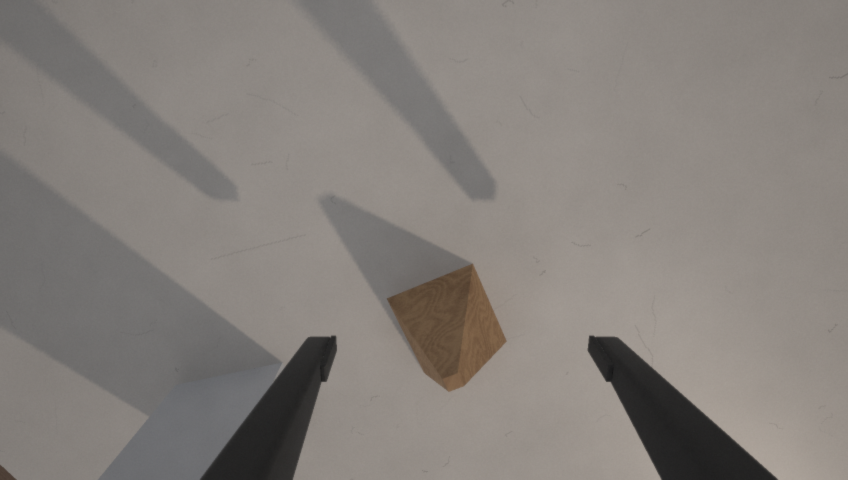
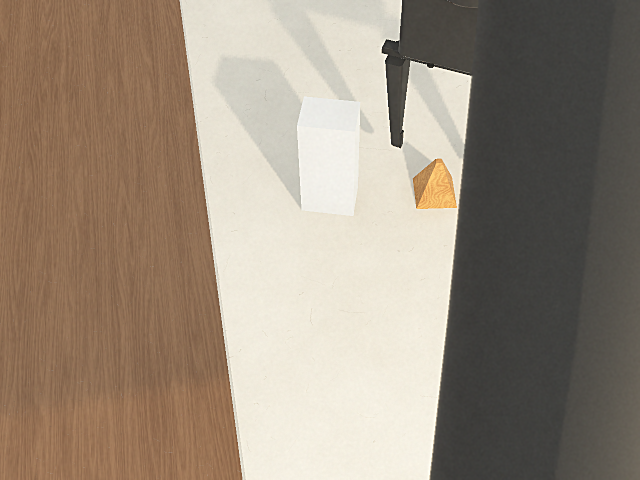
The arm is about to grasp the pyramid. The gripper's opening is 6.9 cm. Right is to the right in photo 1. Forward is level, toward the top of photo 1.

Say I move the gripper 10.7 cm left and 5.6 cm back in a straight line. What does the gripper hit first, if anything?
The tall plastic block
